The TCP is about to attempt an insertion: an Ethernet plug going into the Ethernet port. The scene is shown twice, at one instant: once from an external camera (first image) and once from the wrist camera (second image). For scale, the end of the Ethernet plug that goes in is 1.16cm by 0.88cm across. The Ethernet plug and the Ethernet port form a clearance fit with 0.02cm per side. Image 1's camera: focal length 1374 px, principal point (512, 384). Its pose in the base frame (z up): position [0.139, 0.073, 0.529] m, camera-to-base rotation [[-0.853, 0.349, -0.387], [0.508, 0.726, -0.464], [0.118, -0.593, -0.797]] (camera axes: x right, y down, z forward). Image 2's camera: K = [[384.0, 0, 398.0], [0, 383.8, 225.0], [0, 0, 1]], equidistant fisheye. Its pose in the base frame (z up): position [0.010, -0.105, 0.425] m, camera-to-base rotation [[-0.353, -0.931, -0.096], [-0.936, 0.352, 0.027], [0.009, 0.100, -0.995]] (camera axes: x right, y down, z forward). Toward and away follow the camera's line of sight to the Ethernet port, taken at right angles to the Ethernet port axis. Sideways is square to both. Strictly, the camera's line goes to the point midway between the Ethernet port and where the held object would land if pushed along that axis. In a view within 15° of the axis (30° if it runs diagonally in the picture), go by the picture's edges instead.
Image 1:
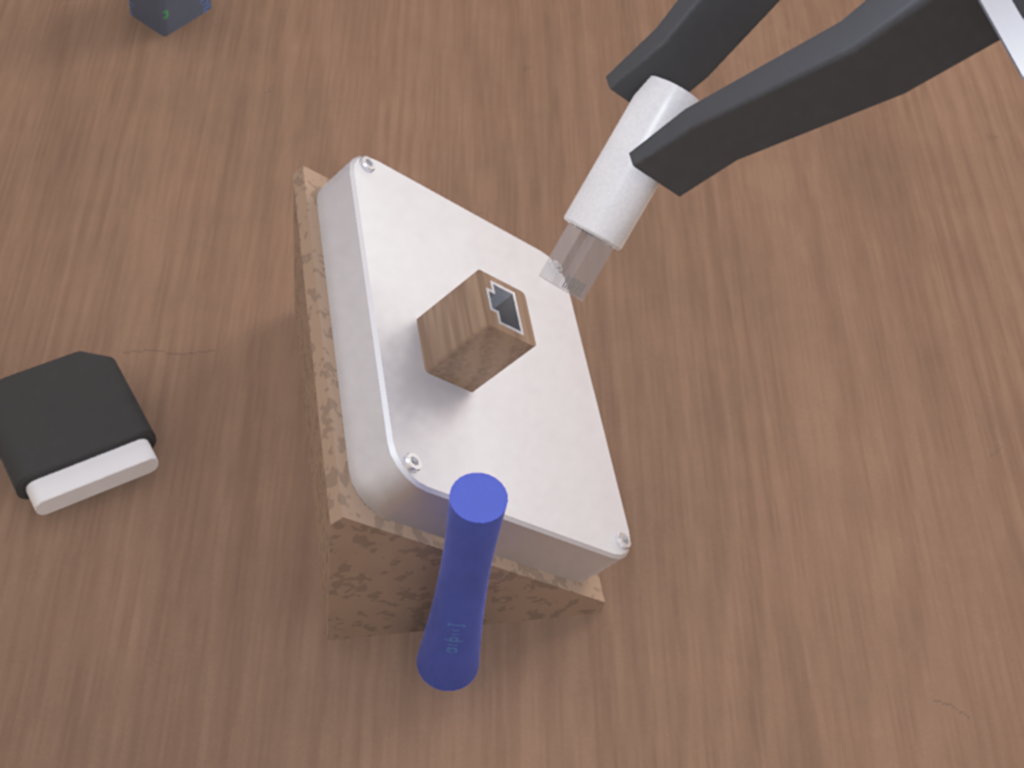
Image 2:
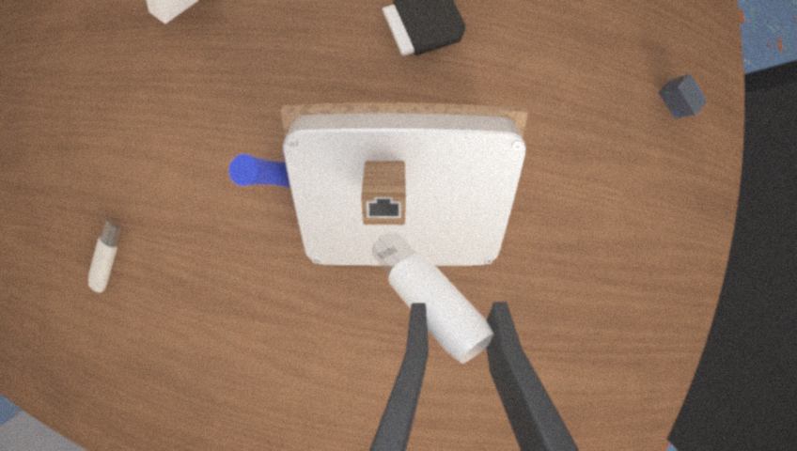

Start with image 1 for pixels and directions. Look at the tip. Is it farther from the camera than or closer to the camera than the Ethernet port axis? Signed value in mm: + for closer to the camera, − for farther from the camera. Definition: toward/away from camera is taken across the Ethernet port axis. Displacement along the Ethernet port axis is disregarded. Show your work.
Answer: Image 1: tip at (560, 288), Ethernet port at (506, 307)
Image 2: tip at (384, 243), Ethernet port at (383, 209)
Let g be the gap along the axis, d the offset away from image 1's camera, and s the offset downward in image 1
s ≈ 4.2 mm
In image 1 it looks 13.2 mm out along the axis: 0.88 g + 0.48 d = 13.2
In image 2 it looks 0.8 mm across the axis (right is positive): 0.73 d - 0.68 s = 0.8
Solving: g = 12.3 mm, d = 5.0 mm
=> -5.0

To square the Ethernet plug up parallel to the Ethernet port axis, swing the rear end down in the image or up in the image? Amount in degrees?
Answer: Down, 23 degrees

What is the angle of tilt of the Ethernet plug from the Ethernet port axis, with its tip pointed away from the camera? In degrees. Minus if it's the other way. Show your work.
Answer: If it were straight, the Ethernet plug would be seen about 64° from end-on
It's seen about 89° from end-on
Its rear end leans 89 - 64 = 25° farther from the camera, so its tip points closer to the camera
=> -25

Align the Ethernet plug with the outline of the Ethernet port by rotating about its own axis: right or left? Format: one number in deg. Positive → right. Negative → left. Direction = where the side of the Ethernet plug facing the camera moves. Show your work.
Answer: Across its tip, its midline runs from (548, 281) to (572, 295)
Matched to the Ethernet port, that would run from (548, 281) to (572, 295)
So it's rolled about 0°
=> 0
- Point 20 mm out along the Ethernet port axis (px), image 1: (565, 262)
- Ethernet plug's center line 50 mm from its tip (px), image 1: (664, 108)
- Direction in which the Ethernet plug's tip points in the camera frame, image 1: [-0.50, 0.86, 0.09]
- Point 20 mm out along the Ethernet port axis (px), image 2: (382, 246)
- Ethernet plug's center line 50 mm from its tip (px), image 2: (467, 337)
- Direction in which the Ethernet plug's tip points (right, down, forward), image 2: [-0.56, -0.59, 0.58]
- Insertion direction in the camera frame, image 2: [0.00, -0.69, 0.72]
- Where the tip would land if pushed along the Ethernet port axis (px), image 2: (385, 221)
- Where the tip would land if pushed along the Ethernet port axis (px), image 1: (524, 315)

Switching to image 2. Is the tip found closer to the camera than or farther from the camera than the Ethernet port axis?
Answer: Farther

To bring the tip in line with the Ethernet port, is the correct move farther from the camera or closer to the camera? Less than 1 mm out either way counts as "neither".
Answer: Closer
